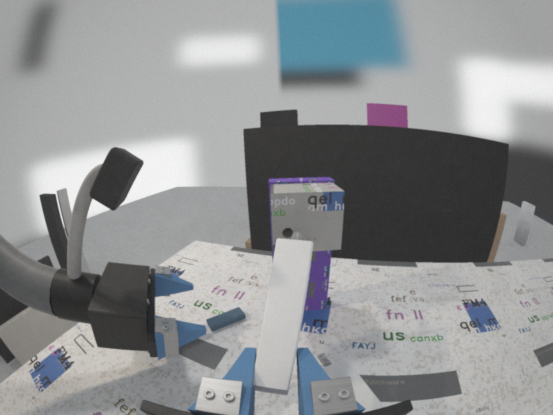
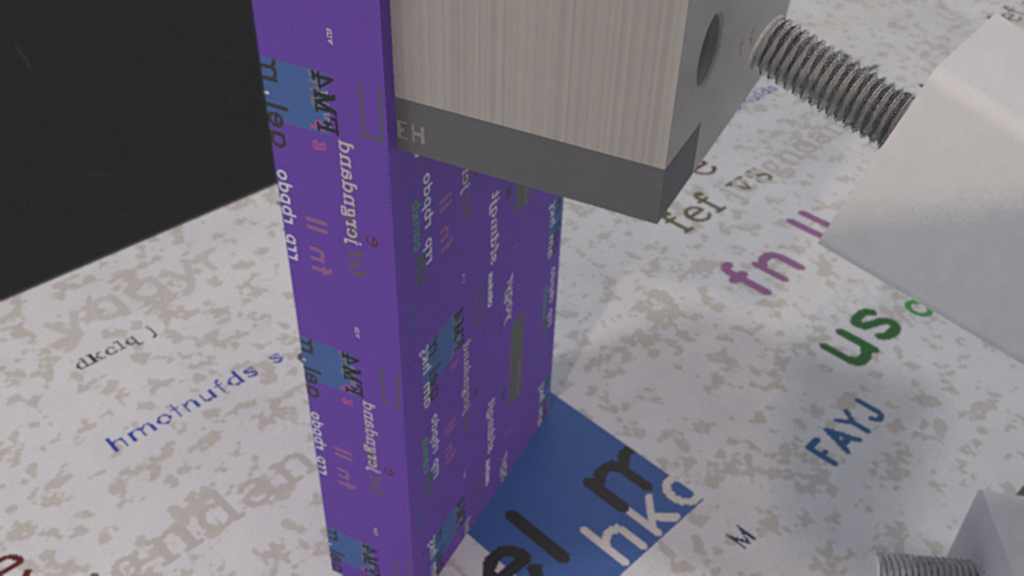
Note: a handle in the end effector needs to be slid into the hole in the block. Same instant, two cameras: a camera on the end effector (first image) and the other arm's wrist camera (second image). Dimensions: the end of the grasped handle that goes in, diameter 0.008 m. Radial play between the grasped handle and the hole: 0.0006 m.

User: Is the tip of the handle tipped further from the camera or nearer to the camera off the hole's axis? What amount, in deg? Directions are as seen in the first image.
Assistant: Nearer, 13.7 deg
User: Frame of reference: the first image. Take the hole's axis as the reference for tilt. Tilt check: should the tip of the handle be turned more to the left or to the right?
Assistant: left
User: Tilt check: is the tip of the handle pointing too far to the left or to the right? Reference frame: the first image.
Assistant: right
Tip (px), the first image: (296,235)
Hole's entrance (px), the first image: (287,233)
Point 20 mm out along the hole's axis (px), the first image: (289,243)
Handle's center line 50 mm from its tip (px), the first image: (289,282)
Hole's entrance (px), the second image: (710,51)
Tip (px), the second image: (764,40)
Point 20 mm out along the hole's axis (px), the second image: (870,86)
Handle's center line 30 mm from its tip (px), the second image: (968,166)
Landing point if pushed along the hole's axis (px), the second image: (726,32)
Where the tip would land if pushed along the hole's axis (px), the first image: (296,232)
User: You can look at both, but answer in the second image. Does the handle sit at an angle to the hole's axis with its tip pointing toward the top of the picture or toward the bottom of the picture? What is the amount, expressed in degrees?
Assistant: Up, 18.4 deg
